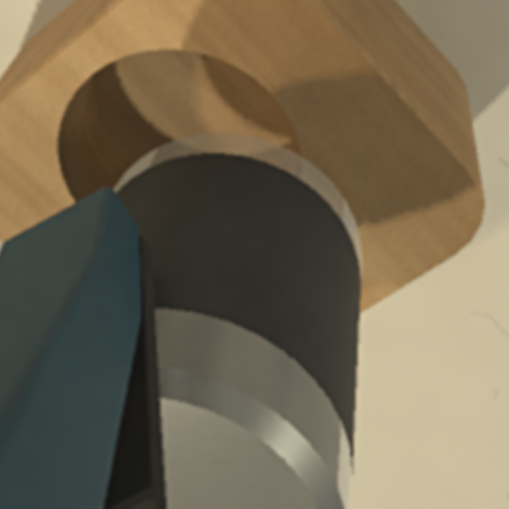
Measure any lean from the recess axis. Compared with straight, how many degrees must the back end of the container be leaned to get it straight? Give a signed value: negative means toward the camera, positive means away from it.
+4°
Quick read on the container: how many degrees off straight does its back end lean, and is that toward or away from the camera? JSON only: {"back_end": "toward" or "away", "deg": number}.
{"back_end": "toward", "deg": 4}
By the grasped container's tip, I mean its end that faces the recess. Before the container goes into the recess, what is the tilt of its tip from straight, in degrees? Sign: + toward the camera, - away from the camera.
-4°
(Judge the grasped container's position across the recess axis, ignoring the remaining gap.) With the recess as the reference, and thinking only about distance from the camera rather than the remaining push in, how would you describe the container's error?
Further from the camera than the target
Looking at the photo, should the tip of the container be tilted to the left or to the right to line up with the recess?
To the left.
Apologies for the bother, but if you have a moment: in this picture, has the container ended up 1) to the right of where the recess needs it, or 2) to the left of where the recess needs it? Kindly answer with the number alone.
1
